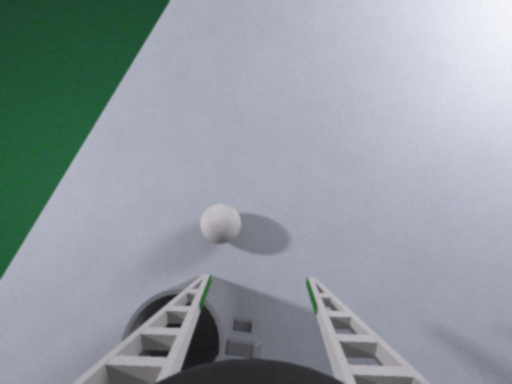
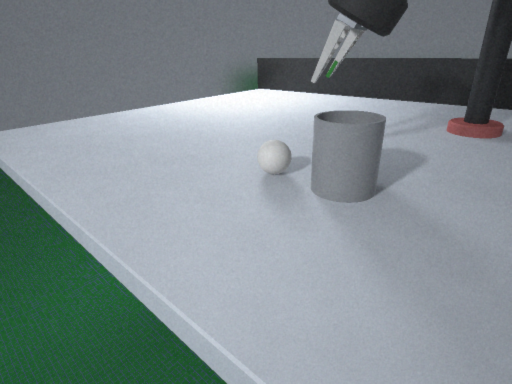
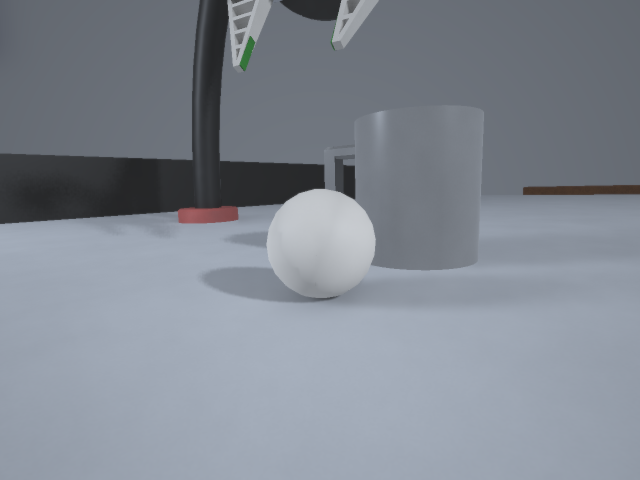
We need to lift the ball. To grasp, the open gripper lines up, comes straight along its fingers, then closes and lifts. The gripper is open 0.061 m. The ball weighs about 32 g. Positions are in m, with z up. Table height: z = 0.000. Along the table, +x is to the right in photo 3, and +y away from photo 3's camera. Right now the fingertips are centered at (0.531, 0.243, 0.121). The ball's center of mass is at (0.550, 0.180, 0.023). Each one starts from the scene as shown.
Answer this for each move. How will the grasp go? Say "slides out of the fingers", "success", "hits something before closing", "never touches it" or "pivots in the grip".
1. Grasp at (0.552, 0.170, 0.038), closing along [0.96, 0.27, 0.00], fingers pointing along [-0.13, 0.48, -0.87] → slides out of the fingers
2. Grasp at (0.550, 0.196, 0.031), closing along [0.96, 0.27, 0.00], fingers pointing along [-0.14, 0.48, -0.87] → slides out of the fingers
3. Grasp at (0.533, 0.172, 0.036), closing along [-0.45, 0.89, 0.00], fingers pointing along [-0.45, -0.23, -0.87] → slides out of the fingers
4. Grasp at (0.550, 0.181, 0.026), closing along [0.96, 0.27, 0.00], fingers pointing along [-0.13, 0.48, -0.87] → success
